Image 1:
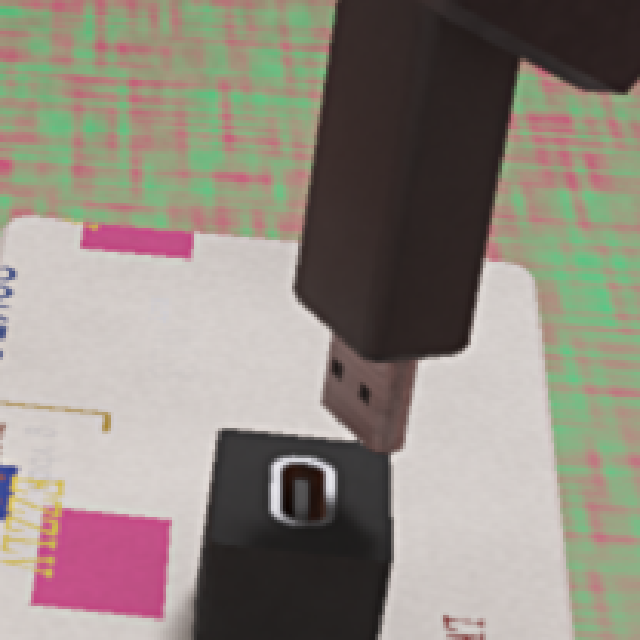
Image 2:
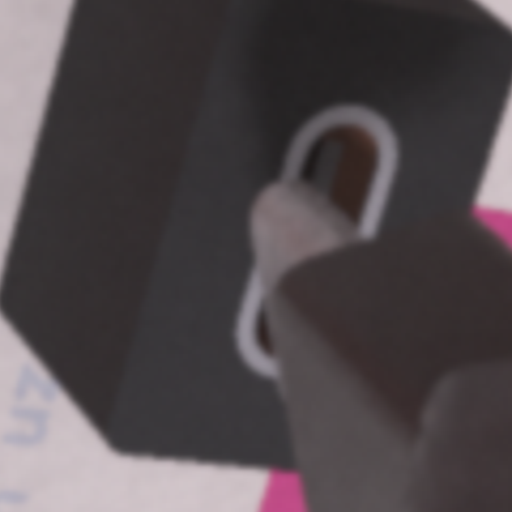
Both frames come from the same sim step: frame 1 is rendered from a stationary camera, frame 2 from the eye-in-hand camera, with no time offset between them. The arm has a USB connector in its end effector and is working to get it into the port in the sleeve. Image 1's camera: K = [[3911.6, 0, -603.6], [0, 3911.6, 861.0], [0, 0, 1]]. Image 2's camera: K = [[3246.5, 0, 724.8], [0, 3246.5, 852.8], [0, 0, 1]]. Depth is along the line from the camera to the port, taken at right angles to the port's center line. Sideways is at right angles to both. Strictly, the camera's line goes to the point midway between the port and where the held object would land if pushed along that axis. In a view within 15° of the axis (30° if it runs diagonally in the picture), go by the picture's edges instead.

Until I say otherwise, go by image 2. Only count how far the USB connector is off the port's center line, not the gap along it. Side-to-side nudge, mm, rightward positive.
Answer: 1.6 mm
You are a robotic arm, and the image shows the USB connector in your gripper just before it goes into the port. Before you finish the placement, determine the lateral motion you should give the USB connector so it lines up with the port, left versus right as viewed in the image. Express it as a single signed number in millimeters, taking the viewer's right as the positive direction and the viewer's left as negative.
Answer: +1.6 mm
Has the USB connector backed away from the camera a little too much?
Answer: No
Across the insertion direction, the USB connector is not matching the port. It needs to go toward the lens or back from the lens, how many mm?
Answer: Back from the lens, 2.4 mm.
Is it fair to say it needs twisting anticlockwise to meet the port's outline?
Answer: No
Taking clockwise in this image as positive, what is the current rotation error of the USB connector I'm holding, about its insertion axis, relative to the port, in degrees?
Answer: -27°
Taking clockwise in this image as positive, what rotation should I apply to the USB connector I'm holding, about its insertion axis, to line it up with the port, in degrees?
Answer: +27°
